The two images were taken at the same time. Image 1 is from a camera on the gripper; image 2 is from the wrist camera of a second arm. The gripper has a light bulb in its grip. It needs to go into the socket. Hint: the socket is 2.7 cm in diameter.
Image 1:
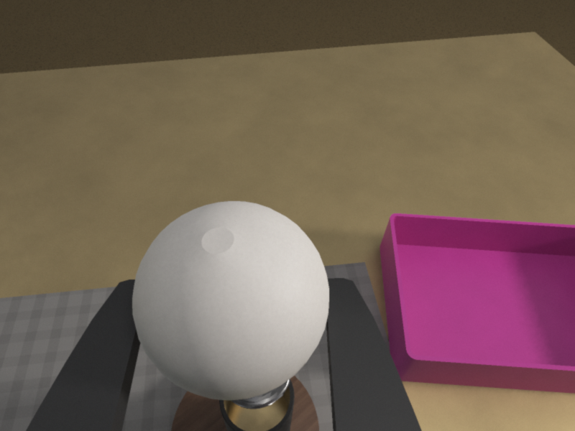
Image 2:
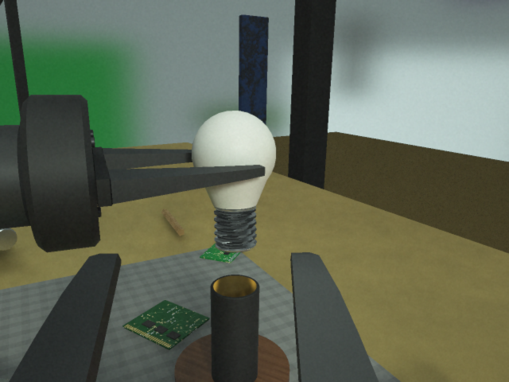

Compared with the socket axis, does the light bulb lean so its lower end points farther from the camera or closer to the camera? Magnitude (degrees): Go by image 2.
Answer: Closer, 4°
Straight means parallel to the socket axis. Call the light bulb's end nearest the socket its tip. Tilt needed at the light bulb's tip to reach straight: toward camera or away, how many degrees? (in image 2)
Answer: Away, 4°
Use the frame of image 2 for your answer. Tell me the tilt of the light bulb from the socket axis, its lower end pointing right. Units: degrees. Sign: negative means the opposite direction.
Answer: 1
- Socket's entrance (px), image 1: [257, 396]
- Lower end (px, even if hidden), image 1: [255, 372]
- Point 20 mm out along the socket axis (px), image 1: [255, 379]
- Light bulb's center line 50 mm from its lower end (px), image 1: [236, 307]
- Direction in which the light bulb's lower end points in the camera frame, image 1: [0.04, 0.64, 0.77]
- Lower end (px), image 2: [235, 245]
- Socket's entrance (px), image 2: [235, 285]
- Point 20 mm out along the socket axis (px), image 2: [235, 256]
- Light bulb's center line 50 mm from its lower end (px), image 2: [234, 163]
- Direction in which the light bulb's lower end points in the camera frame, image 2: [0.01, 0.98, 0.21]
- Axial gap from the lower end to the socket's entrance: 2.70 cm
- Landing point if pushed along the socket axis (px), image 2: [235, 285]
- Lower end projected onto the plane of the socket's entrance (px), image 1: [257, 395]
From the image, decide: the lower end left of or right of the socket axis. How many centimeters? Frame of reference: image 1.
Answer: Right, 0.01 cm
